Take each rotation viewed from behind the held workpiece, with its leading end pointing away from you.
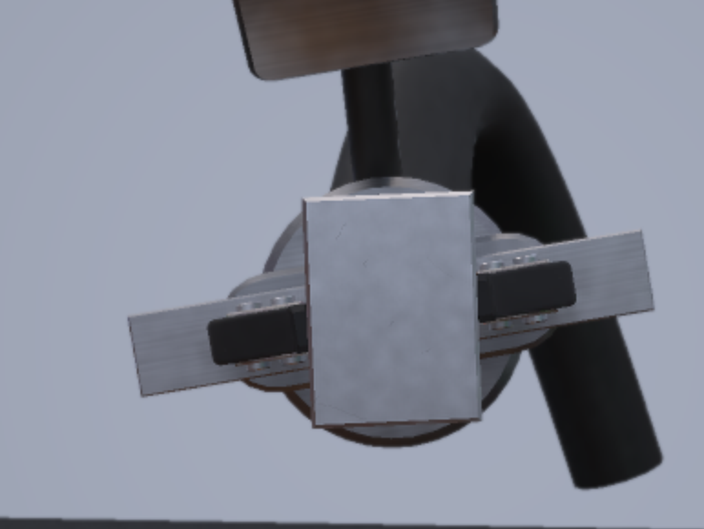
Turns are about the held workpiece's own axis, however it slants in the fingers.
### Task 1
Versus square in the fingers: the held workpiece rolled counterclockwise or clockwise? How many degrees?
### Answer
7 degrees counterclockwise
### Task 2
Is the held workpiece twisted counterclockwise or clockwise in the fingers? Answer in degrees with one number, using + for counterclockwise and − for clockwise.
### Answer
7
